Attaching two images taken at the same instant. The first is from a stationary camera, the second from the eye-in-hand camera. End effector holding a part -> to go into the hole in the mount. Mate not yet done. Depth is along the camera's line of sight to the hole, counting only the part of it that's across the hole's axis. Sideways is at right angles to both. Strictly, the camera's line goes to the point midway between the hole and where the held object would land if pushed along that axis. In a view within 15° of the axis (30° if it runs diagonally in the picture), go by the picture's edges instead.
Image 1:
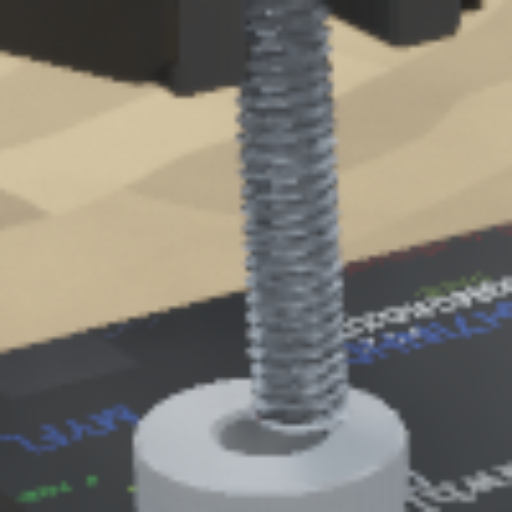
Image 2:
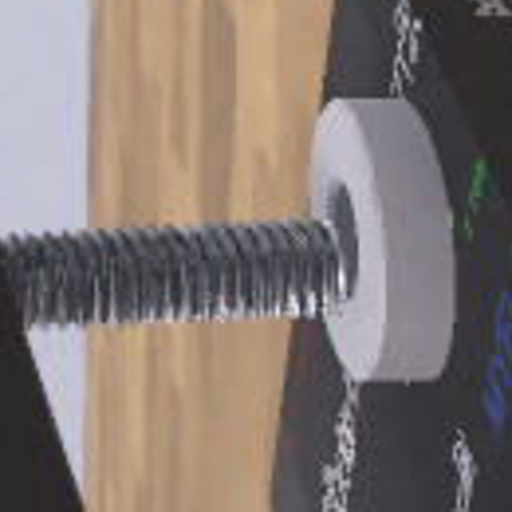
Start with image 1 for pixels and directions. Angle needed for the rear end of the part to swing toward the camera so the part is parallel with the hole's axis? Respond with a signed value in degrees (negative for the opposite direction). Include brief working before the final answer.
If it were straight, the part would be seen about 65° from end-on
It's seen about 69° from end-on
Its rear end leans 69 - 65 = 4° away from the camera, so its tip points toward the camera
So: 4

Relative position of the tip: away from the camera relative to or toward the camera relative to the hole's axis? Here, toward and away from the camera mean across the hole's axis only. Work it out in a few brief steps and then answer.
Image 1: tip at (301, 416), hole at (269, 430)
Image 2: tip at (333, 265), hole at (341, 236)
Let g be the gap along the axis, d the offset away from image 1's camera, and s the offset to the right in image 1
s ≈ 2.5 mm
In image 1 it looks 1.1 mm out along the axis: 0.91 g + 0.42 d = 1.1
In image 2 it looks 2.3 mm across the axis (down is positive): 0.96 d + 0.26 s = 2.3
Solving: g = 0.4 mm, d = 1.7 mm
So: away

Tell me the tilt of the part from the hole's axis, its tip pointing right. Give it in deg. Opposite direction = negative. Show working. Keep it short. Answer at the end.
Tip at (301, 416)
30 mm back along its center line: (282, 54)
If it were straight, that would be at (295, 61)
The difference has a component of 13.0 px left
At about 13.03 px/mm, that's 13.0 / 13.03 = 1.0 mm
Its rear end leans asin(1.0 / 30) = 2° that way, so its tip points right
So: 2
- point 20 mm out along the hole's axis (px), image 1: (264, 196)
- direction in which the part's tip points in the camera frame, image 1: [0.04, 0.92, 0.40]
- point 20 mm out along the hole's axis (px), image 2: (99, 235)
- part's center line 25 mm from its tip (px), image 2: (35, 280)
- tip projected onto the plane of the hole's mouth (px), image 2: (338, 265)
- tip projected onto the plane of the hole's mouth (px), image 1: (301, 421)
